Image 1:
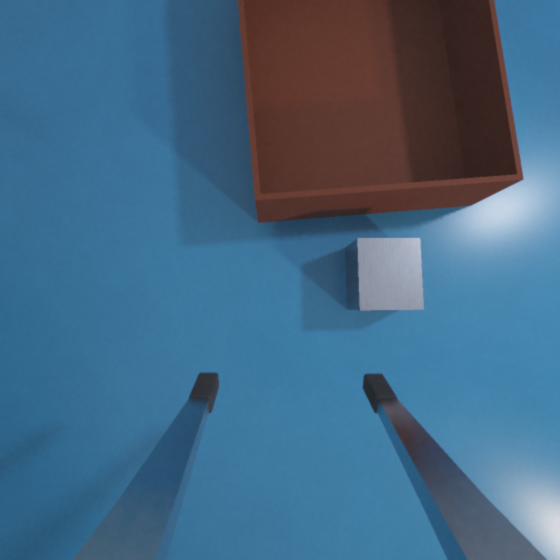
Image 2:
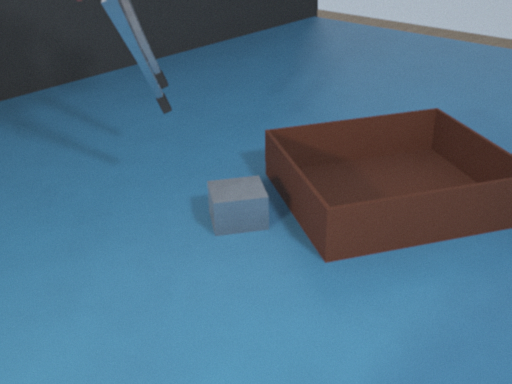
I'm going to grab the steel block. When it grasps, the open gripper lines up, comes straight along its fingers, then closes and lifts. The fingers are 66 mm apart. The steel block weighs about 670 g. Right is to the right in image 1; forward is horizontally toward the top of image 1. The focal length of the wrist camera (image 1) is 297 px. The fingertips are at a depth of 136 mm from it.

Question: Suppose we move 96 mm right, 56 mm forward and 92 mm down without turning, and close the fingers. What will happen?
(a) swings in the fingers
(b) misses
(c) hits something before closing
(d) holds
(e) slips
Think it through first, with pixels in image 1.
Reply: Open fingertips: [362, 277] and [444, 278]
Their height above the table: 13 mm
Way in: a finger hits the steel block at [370, 291].
Answer: c
